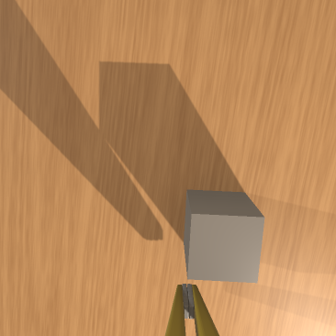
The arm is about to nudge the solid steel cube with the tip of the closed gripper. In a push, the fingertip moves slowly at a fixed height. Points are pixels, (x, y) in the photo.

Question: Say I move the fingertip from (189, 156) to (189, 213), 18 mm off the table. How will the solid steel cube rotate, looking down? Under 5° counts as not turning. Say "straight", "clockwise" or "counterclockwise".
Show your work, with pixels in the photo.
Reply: In the photo, it goes mostly down.
The center of mass is at (218, 231). Projected to the push's height, it's at (219, 235).
The push's line passes left of the center of mass.
Pushing down, left of the center of mass, turns it counterclockwise.
Answer: counterclockwise
